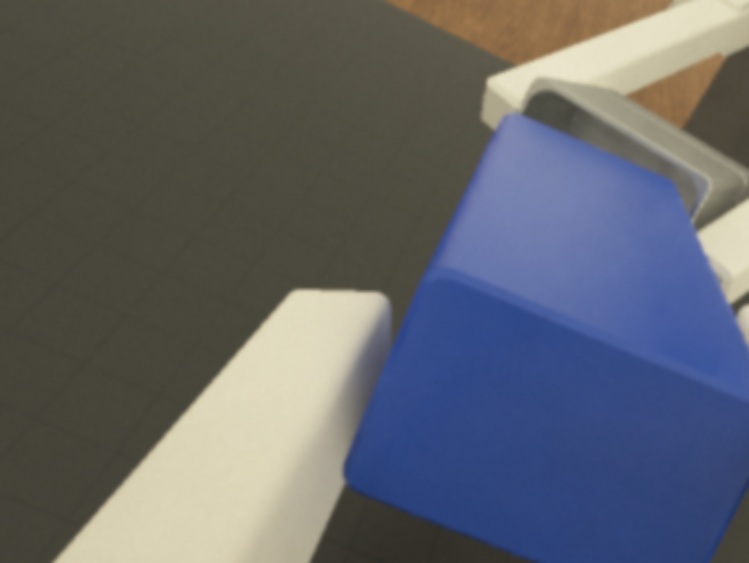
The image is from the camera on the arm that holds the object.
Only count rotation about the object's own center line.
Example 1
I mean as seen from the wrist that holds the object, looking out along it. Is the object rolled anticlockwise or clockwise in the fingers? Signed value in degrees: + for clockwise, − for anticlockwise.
22
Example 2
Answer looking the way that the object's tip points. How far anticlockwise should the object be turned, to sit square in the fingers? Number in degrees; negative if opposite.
22
